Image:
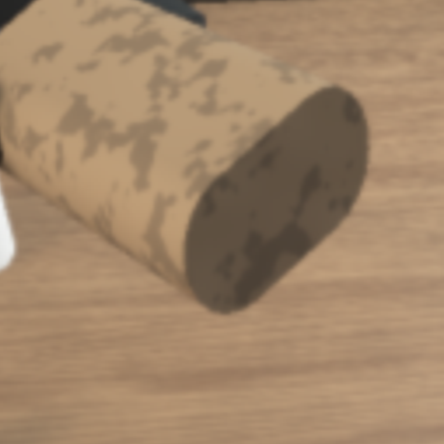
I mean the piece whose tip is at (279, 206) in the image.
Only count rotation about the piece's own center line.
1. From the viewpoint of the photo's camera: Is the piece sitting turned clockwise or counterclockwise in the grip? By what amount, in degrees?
19 degrees counterclockwise
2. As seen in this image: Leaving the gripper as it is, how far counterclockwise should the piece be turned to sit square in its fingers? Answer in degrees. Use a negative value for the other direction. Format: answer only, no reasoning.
-19
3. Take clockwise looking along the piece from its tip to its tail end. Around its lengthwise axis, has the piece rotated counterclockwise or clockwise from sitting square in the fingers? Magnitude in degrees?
19 degrees counterclockwise
